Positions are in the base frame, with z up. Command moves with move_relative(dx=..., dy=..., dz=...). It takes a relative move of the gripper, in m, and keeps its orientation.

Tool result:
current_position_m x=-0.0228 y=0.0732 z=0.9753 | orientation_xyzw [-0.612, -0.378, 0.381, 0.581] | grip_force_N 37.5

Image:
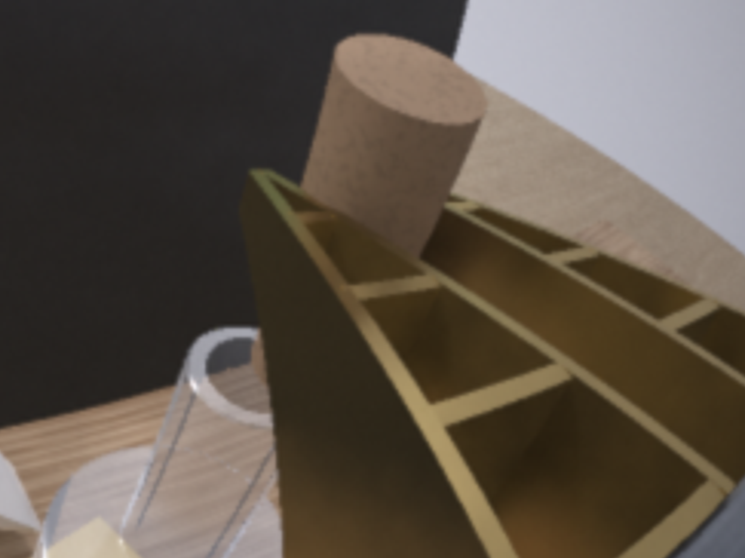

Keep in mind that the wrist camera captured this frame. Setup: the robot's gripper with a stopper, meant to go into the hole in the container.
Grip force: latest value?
37.5 N

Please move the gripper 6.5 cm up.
move_relative(dx=0.0000, dy=0.0000, dz=0.0650)
